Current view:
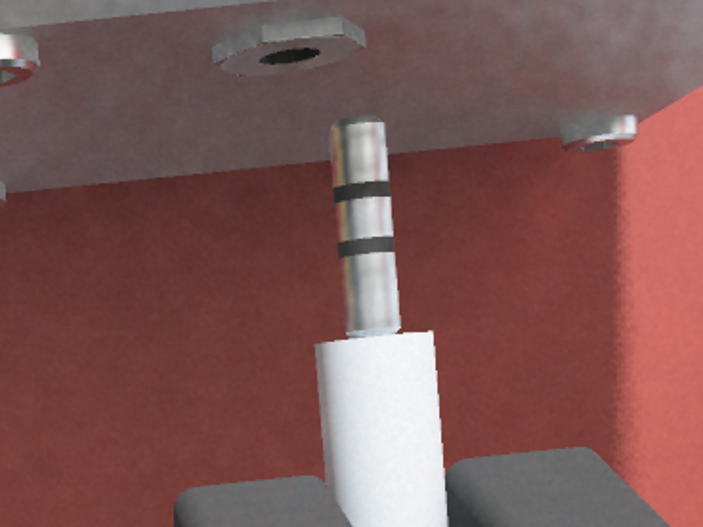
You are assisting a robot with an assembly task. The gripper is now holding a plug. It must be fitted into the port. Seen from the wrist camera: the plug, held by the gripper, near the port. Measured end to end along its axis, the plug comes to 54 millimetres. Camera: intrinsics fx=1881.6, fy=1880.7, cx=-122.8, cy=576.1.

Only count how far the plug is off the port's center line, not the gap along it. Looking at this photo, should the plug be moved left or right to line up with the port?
It should be moved left.
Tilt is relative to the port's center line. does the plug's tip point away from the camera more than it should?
no
